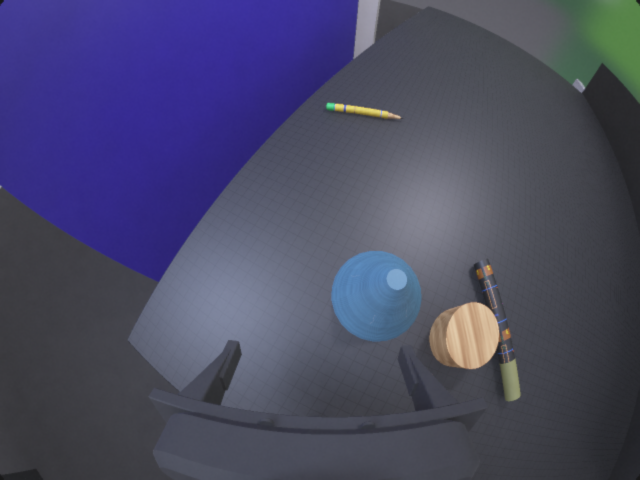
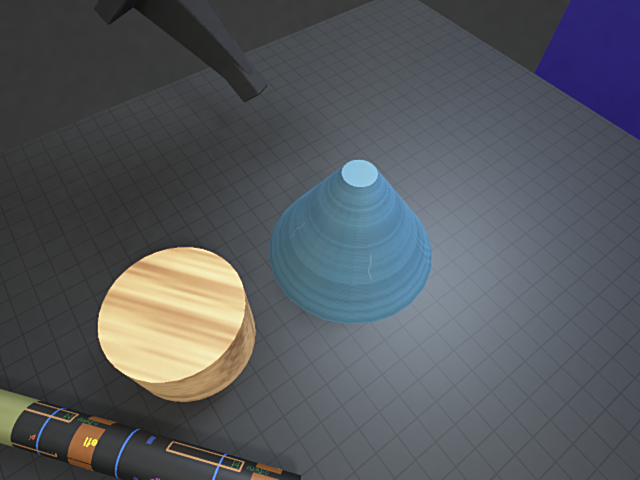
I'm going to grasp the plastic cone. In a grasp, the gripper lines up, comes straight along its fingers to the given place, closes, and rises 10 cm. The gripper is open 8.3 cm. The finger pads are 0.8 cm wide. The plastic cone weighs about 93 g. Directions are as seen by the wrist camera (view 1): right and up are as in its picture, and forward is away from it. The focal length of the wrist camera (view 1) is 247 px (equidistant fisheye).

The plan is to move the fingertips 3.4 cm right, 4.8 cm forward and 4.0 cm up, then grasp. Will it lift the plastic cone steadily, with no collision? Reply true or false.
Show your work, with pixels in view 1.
Open fingertips: [308, 265] and [426, 266]
Their height above the table: 4.3 cm
Way in: clear.
The fingers overlap it by 1.7 cm from their tips.
They meet a corner or a slope.
That's too steep for friction to hold.
Answer: false

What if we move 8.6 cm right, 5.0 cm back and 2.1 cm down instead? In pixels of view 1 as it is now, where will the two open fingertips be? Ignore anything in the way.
[433, 438] and [562, 391]

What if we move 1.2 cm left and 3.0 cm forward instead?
[236, 327] and [366, 334]

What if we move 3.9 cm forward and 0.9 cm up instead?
[257, 311] and [382, 315]

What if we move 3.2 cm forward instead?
[255, 328] and [384, 331]

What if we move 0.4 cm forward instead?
[243, 345] and [396, 349]

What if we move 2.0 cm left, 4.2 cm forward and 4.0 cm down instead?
[237, 370] and [350, 377]

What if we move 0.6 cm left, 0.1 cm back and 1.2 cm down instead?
[232, 366] and [387, 373]

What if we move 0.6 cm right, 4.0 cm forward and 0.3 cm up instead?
[266, 319] and [389, 322]
